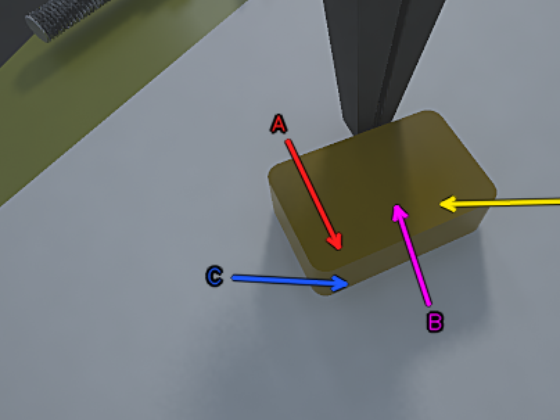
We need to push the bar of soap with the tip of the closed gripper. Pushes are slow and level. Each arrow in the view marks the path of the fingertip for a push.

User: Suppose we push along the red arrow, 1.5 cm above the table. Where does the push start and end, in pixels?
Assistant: From (287, 141) to (338, 247)

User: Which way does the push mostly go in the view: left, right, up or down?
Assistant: down

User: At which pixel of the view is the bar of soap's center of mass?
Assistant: (378, 199)

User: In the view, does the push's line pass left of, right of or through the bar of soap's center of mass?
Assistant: Left of it

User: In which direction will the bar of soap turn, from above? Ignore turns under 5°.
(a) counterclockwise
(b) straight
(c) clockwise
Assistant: a
